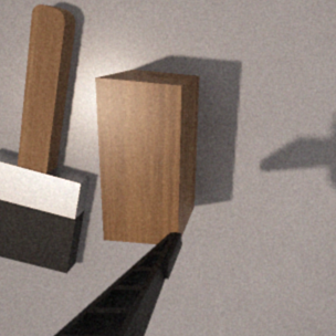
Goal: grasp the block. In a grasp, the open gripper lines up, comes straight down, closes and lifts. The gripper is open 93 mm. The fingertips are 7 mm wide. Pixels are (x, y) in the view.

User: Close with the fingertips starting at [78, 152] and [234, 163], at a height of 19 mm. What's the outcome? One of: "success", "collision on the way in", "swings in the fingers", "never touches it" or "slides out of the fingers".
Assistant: success
